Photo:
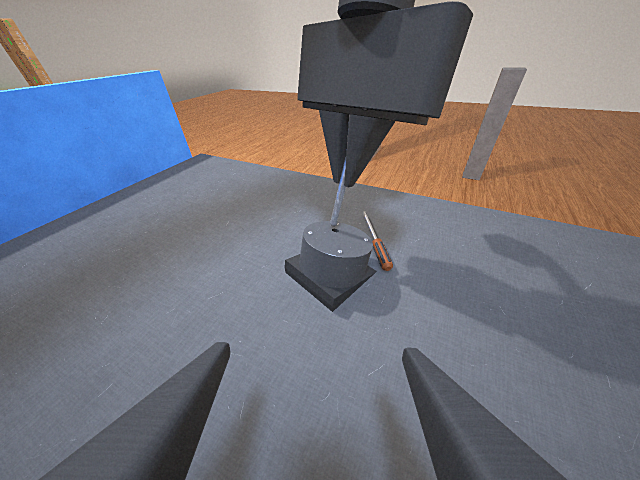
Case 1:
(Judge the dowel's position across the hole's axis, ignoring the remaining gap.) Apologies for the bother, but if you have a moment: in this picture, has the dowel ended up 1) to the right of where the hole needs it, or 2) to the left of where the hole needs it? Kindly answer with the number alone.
2
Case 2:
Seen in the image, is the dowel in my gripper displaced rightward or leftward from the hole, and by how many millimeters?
Leftward, 3.8 mm
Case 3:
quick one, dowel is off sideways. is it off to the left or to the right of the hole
to the left
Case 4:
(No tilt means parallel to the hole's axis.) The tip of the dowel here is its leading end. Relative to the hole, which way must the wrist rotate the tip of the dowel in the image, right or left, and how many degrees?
Right, 1.8 degrees
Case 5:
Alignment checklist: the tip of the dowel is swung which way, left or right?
left
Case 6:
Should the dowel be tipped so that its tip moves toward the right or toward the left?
Its tip should move toward the right.
